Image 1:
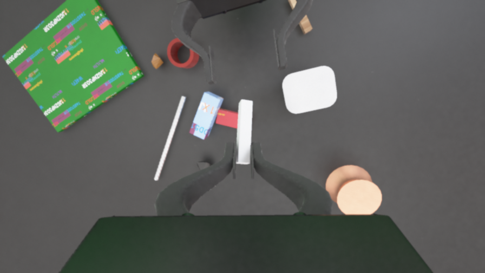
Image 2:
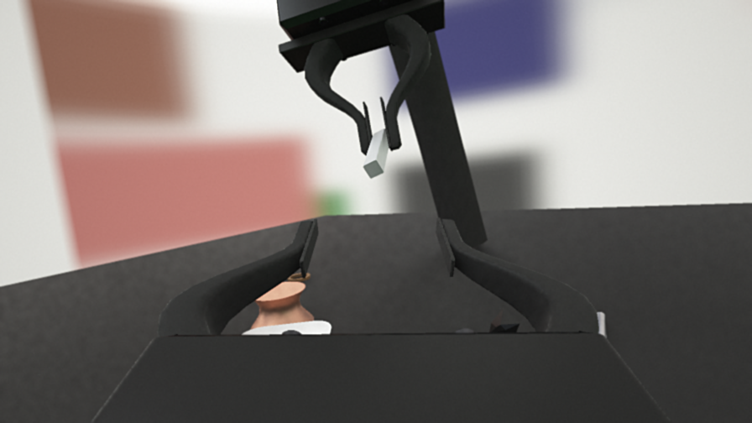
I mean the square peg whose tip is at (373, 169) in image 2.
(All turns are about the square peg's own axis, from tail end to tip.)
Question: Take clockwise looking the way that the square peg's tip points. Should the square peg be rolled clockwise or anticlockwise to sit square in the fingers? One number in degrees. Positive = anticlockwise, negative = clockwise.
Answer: 15

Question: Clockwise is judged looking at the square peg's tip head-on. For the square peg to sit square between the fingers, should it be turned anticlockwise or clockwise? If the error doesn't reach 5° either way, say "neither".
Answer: clockwise

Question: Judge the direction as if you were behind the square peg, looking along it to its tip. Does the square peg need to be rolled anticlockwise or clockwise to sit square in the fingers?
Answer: anticlockwise

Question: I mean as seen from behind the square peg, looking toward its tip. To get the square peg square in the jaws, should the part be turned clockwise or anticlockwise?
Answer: anticlockwise
